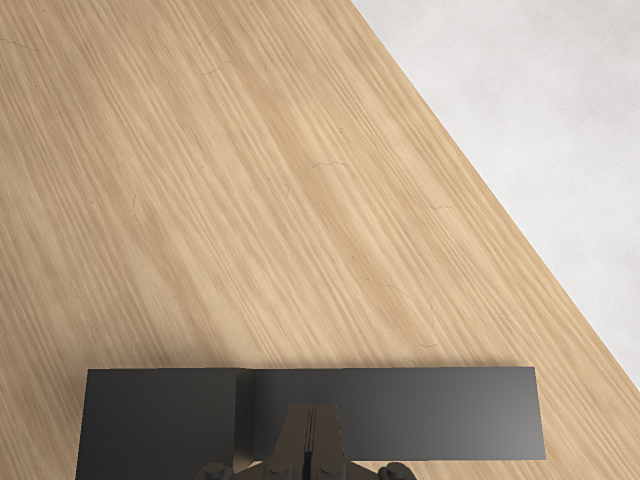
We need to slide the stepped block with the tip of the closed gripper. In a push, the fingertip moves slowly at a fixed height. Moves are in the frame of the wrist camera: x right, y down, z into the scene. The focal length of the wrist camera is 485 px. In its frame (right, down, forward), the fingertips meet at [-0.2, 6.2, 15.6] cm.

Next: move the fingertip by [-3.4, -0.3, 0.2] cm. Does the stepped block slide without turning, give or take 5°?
Yes.

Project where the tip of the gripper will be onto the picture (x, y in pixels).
[209, 420]

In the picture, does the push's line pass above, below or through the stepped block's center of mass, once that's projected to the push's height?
Through it
